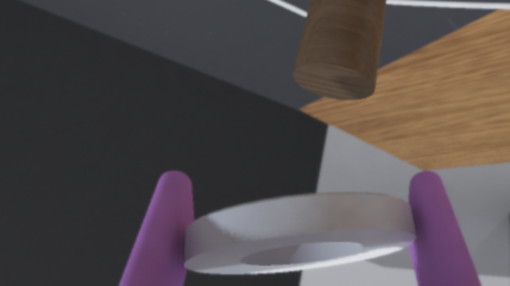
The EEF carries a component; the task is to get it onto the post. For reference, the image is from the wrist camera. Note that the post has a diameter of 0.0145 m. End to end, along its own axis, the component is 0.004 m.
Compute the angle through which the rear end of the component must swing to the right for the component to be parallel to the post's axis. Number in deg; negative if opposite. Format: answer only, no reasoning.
-18
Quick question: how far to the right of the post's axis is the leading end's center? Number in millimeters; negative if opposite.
-1.3
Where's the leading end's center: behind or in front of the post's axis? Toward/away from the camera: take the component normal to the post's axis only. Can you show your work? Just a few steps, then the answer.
Leading end at (299, 221), post at (333, 82)
Gap along the axis ≈ 23.8 mm
Pushed straight on, it lands at (328, 65)
Its miss has a component of 16.1 px toward the viewer
Scale that way ≈ 2.45 px/mm
Offset = 16.1 / 2.45 = 6.6 mm
Answer: in front
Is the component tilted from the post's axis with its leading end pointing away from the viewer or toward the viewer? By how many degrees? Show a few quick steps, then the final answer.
If it were straight, the component would be seen about 81° from end-on
It's seen about 80° from end-on
Its rear end leans 81 - 80 = 1° toward the viewer, so its leading end points away from the viewer
Answer: 1° away
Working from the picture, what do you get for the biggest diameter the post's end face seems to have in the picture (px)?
83
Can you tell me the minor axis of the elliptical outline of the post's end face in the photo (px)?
33
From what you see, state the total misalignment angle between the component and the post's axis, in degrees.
18
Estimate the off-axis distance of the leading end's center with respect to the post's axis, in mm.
6.7
